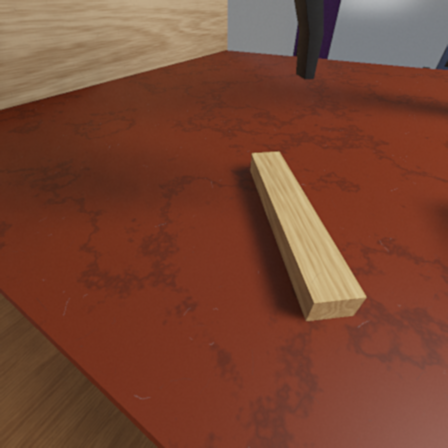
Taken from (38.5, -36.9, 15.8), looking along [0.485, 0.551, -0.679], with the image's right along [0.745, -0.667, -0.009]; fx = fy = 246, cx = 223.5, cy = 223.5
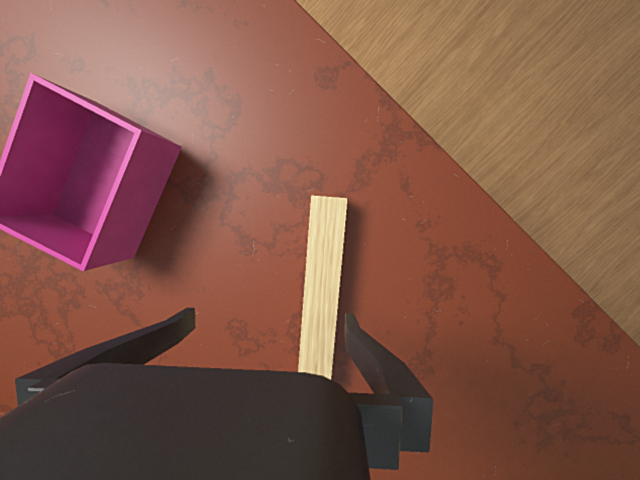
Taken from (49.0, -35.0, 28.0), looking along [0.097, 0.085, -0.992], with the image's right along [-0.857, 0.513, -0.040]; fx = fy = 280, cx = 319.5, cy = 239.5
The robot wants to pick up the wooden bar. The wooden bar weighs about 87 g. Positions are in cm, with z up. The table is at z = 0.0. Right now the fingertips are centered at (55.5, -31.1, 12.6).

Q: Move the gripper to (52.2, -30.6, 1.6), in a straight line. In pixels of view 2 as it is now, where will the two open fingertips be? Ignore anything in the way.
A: (280, 260) and (371, 263)

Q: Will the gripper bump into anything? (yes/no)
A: no

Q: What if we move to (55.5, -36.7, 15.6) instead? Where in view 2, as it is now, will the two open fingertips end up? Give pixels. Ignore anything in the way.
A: (98, 244) and (285, 249)

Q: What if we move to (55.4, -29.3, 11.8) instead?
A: (218, 336) and (360, 342)

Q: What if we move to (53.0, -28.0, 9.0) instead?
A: (271, 317) and (394, 322)

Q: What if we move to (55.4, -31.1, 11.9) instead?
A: (201, 313) and (344, 318)

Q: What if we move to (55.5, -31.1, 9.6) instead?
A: (216, 300) and (342, 305)

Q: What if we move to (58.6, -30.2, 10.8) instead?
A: (177, 341) and (308, 346)

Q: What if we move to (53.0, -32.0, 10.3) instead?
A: (235, 275) and (369, 279)

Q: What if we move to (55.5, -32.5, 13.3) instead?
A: (175, 302) and (332, 308)
